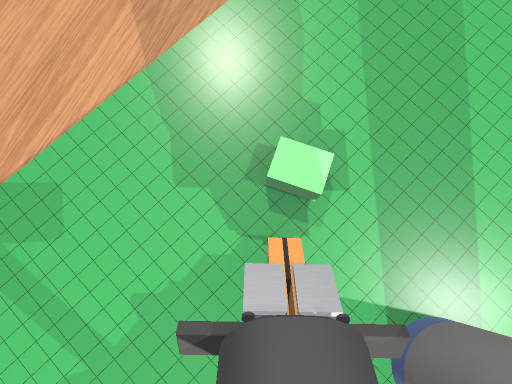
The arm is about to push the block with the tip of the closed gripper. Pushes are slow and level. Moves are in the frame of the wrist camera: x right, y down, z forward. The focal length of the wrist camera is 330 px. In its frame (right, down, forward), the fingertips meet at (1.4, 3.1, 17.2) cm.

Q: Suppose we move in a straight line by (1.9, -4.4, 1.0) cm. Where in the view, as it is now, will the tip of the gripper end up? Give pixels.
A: (316, 167)

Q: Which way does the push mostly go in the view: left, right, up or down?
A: up

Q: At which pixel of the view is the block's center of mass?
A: (298, 169)

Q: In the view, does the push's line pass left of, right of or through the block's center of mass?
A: Right of it

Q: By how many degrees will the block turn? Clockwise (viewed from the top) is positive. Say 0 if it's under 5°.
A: -31

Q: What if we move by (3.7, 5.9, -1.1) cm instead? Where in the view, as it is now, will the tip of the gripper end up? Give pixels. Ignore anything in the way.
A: (360, 375)
